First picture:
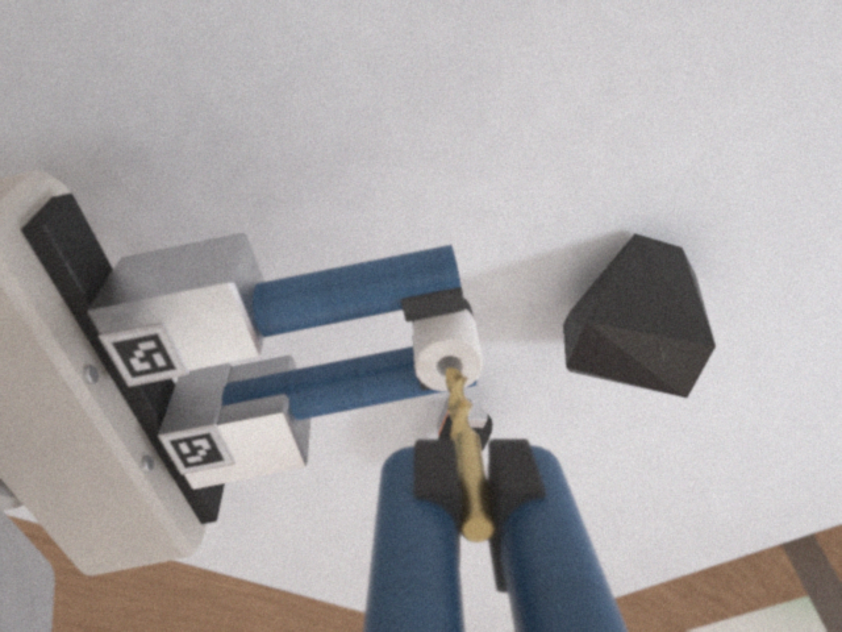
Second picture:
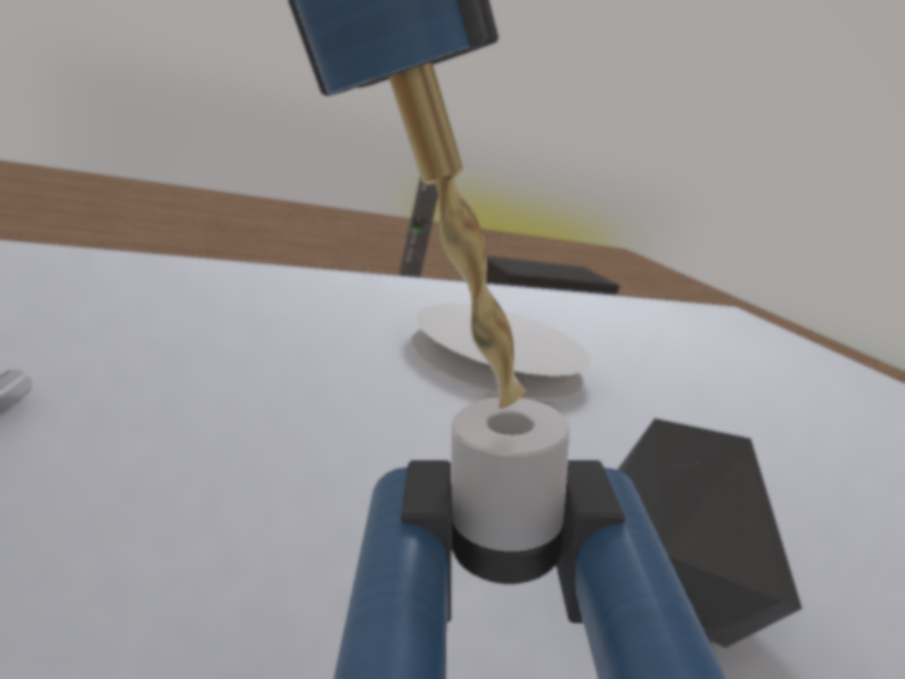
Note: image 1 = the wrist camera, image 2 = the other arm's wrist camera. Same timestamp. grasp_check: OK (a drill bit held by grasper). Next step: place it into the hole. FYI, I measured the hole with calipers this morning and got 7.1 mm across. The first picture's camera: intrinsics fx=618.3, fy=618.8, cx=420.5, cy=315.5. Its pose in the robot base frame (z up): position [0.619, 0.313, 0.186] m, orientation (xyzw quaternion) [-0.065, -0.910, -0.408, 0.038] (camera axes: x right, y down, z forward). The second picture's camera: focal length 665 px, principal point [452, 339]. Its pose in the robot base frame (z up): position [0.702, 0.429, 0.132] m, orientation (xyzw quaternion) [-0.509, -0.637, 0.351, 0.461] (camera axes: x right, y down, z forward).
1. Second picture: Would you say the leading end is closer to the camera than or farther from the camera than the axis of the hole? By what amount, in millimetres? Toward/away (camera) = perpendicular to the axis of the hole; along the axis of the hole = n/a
1.5 mm farther
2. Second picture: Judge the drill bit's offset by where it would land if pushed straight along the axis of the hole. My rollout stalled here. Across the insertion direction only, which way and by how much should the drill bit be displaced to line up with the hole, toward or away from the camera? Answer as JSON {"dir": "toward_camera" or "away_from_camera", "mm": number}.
{"dir": "toward_camera", "mm": 1.5}
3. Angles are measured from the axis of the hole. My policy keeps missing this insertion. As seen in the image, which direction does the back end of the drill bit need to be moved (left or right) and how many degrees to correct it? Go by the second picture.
Right, 17 degrees
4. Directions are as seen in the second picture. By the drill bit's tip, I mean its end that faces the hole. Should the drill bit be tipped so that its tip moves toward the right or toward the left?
Its tip should move toward the left.
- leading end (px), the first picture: [456, 374]
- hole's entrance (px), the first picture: [449, 366]
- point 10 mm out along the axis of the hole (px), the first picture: [452, 392]
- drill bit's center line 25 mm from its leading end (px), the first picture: [462, 420]
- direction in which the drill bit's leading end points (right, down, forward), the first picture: [0.00, -0.31, 0.95]
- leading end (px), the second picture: [511, 398]
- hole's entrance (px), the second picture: [510, 422]
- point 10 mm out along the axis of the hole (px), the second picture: [512, 362]
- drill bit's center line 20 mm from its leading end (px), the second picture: [474, 277]
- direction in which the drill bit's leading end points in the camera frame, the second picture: [0.30, 0.89, 0.35]
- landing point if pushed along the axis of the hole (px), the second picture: [511, 418]
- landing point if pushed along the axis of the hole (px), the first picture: [455, 366]
